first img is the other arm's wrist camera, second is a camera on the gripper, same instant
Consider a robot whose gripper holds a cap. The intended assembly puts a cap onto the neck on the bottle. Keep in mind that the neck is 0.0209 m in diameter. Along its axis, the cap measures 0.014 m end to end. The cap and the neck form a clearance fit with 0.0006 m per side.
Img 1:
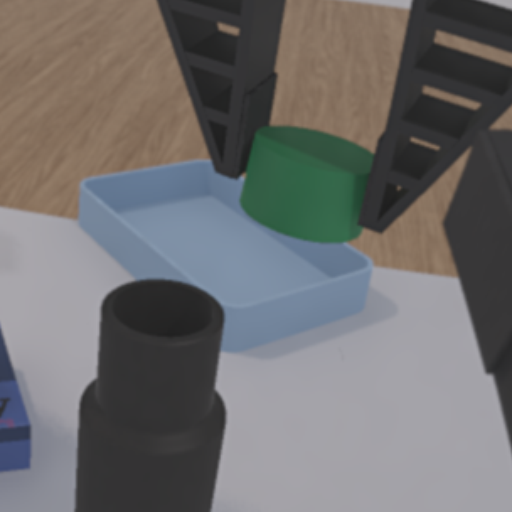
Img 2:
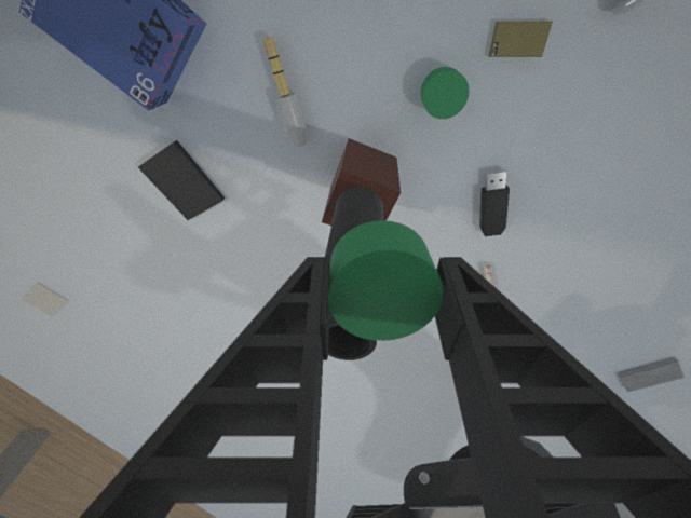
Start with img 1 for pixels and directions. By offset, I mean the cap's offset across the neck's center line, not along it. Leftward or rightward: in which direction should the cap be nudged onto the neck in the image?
Leftward
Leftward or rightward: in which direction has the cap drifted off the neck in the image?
Rightward
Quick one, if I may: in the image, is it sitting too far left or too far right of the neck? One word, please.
right
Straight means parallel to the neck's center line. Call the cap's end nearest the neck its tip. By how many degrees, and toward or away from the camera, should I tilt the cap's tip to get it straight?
3 degrees, away from the camera.
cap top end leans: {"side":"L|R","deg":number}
{"side":"R","deg":6}
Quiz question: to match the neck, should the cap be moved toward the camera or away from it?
Toward it
